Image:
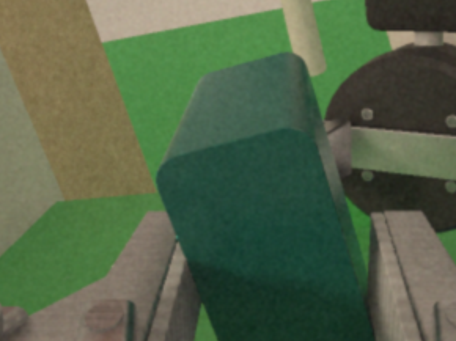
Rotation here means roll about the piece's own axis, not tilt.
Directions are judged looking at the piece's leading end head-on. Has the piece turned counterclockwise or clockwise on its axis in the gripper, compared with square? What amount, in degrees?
Clockwise, 16°

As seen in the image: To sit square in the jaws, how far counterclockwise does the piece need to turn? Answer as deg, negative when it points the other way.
-16

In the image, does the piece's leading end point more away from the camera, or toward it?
Away

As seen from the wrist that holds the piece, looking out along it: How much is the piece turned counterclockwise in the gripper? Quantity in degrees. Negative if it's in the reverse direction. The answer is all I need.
16

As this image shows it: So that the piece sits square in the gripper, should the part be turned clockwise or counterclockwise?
Clockwise
